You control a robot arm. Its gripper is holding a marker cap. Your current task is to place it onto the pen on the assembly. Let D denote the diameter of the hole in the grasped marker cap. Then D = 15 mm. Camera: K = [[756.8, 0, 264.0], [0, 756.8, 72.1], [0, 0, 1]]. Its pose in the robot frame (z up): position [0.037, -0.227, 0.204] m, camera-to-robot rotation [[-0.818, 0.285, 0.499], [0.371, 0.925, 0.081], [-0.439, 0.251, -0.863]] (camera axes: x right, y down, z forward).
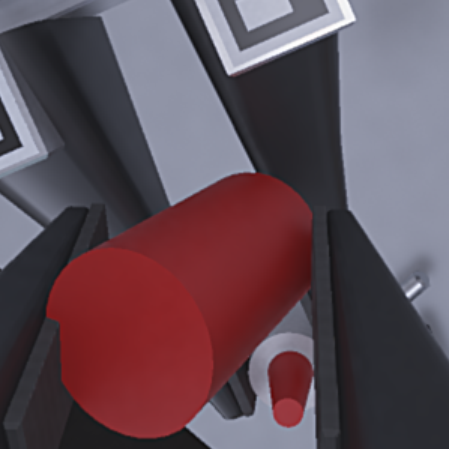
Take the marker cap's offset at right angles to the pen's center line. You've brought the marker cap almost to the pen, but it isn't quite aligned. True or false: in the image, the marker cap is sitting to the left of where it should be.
True
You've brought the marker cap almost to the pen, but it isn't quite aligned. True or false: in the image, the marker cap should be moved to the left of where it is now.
False
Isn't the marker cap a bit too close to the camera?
Yes
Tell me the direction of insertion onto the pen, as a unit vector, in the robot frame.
[0.41, 0.00, -0.91]
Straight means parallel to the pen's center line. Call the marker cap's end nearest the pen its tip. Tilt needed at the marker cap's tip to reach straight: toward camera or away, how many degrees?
Away, 3°
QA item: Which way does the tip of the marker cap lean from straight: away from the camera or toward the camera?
The tip leans 3° toward the camera.
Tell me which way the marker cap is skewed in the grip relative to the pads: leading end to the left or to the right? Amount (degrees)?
21° right
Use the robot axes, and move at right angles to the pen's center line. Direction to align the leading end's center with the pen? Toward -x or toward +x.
+x
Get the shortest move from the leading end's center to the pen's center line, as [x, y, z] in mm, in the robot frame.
[5.3, 25.7, 2.4]
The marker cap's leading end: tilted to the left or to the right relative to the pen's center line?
Right
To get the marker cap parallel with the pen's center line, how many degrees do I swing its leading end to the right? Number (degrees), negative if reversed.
-19
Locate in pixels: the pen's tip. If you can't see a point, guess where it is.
(288, 413)
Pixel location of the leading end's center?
(255, 240)
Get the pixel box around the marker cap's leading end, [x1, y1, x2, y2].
[193, 171, 322, 309]
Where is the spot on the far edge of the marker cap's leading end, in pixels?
(249, 306)
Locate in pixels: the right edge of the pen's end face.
(303, 415)
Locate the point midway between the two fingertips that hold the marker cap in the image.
(210, 239)
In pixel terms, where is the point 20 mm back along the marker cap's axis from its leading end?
(179, 300)
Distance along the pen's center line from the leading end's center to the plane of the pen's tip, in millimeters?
4 mm
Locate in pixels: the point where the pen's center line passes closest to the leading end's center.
(287, 429)
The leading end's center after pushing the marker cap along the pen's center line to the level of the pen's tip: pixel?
(257, 231)
